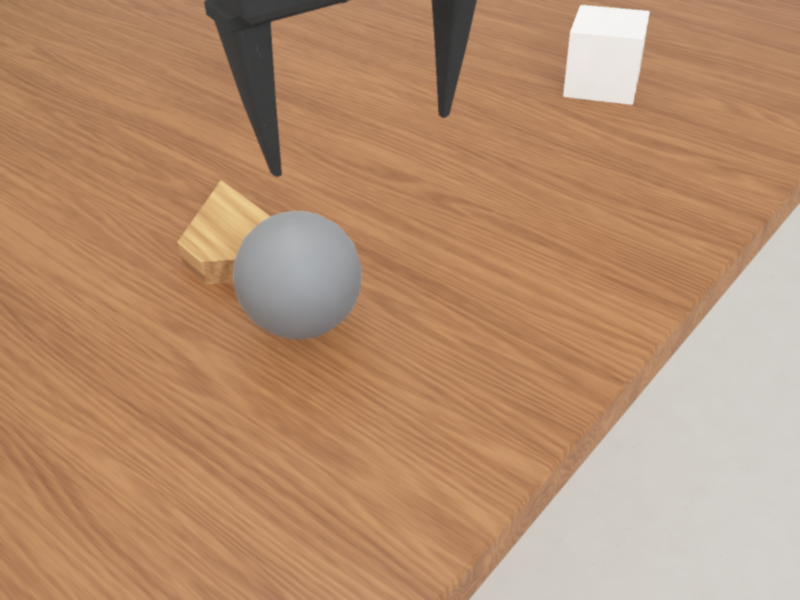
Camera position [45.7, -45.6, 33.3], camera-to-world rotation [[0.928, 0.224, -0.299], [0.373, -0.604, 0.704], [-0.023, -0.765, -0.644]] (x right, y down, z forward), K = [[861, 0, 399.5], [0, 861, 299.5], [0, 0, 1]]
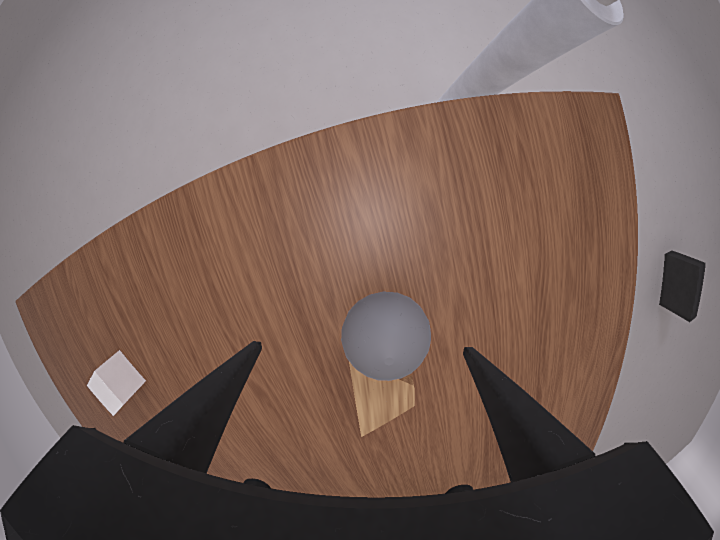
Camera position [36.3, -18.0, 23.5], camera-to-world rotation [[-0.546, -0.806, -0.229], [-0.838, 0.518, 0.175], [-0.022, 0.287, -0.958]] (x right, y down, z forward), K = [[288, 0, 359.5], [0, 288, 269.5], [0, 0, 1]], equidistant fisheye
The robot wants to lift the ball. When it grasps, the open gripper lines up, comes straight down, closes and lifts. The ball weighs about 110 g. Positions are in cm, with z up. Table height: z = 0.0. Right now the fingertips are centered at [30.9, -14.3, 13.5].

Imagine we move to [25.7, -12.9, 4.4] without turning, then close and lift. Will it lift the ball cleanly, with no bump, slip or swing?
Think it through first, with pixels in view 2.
Open fingertips: [329, 342] and [439, 343]
Their height above the table: 4.4 cm
Way in: clear.
The fingers overlap it by 2.7 cm from their tips.
Width at the pads: 6.8 cm
Once gripped, the pads press on it about 10° from head-on.
Weight: about 110 g
Center of mass: [386, 336], 0.2 cm horizontally from the middle of where it's gripped
The pads can hold that.
Answer: Yes.
